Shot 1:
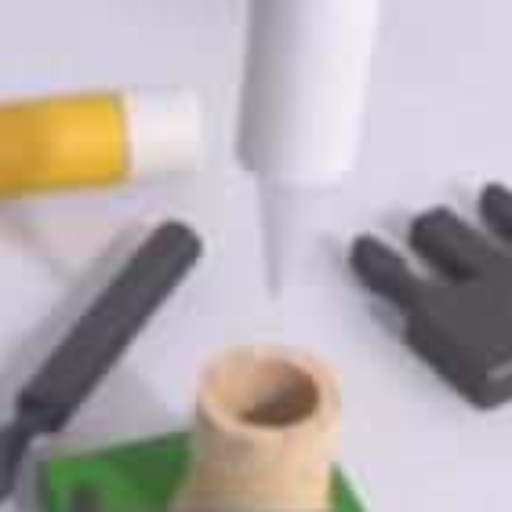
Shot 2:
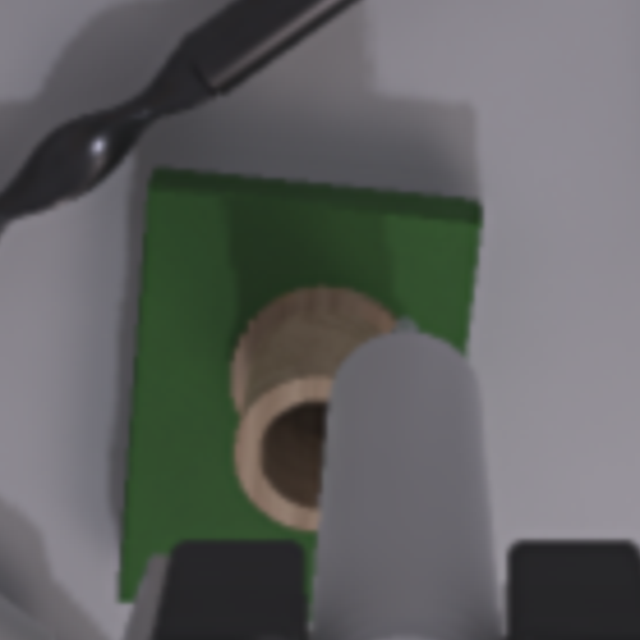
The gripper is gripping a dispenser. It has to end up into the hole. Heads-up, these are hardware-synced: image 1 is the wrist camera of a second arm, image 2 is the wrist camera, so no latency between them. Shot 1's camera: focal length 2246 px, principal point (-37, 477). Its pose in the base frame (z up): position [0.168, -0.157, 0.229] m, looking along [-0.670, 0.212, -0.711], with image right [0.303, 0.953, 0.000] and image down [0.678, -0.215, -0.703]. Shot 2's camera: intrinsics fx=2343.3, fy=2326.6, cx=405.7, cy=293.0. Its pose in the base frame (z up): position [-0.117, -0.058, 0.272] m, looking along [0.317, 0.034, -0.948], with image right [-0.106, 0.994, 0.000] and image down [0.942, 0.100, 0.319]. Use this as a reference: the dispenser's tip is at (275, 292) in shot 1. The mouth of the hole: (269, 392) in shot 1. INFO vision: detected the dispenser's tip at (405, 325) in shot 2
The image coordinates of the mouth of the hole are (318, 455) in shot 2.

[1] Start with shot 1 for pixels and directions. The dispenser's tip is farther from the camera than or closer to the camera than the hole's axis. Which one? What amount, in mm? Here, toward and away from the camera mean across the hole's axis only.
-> farther, 18 mm
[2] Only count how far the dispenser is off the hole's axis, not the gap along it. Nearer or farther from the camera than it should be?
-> farther
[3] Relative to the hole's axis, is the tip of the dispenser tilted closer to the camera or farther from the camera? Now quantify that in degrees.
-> 0°
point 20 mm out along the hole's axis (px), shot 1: (285, 271)
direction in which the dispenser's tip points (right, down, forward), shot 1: [0.00, 0.70, 0.71]
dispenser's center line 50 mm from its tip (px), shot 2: (405, 515)
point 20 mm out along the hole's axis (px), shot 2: (311, 530)
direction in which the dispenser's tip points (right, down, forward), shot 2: [0.00, -0.32, 0.95]
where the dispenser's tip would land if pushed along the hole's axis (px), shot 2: (405, 321)
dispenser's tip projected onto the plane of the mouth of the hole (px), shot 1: (274, 299)
